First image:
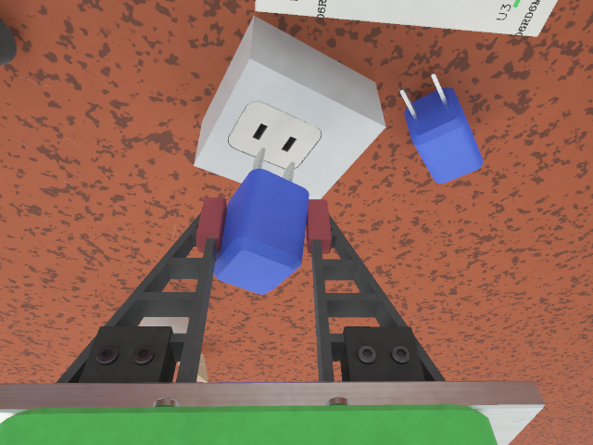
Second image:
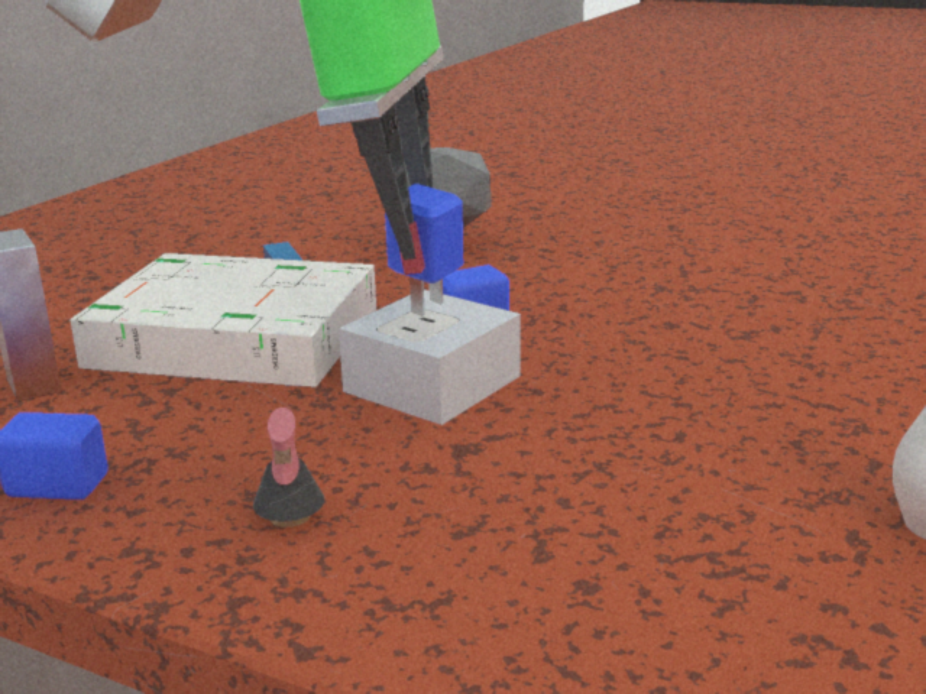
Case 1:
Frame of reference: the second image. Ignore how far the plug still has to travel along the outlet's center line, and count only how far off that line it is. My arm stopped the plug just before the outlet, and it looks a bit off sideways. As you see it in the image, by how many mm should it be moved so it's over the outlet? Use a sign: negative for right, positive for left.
+4.1 mm
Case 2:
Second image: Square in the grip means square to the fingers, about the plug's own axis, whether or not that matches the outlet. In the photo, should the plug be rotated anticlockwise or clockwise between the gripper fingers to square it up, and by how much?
It should be rotated 27° anticlockwise between the fingers.
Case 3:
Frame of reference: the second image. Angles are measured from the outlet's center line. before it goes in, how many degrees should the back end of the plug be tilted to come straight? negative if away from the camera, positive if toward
-7°
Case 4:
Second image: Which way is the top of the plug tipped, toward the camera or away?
toward
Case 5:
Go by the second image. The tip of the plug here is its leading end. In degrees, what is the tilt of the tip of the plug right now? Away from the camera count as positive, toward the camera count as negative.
+7°
